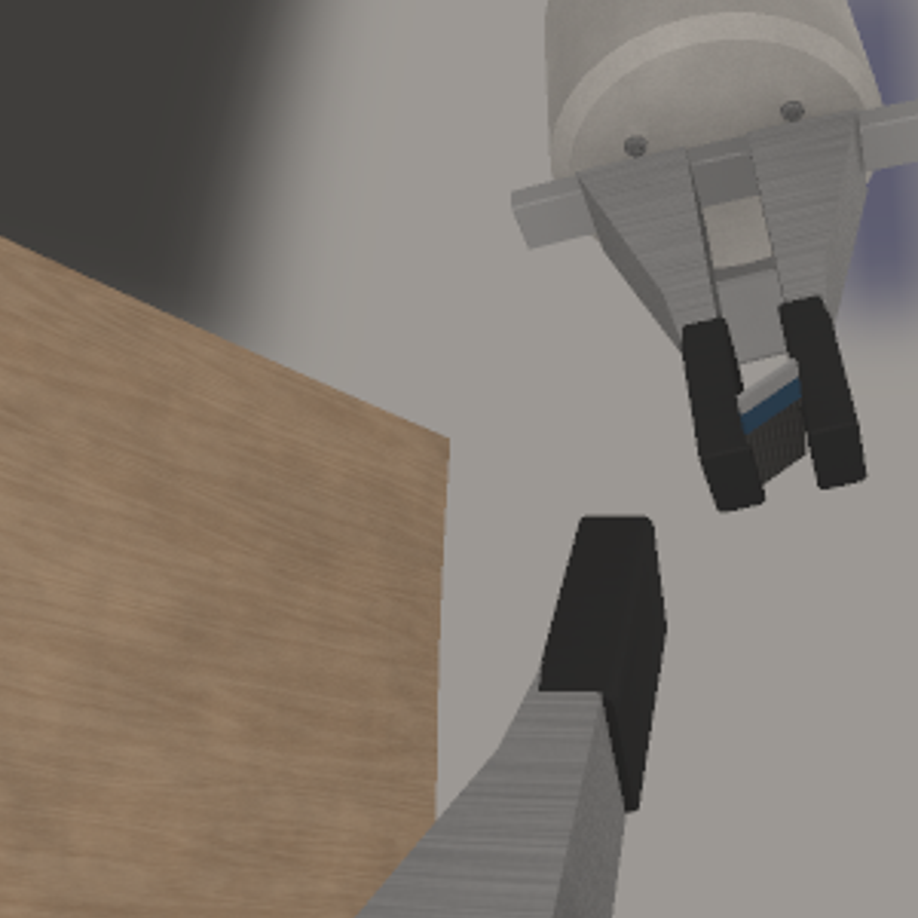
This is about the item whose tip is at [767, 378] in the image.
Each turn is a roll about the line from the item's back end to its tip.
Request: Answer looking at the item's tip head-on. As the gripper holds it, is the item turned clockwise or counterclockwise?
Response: counterclockwise
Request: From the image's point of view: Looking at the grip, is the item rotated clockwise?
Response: no
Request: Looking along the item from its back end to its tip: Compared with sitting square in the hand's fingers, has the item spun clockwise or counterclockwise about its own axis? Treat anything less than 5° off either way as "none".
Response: clockwise
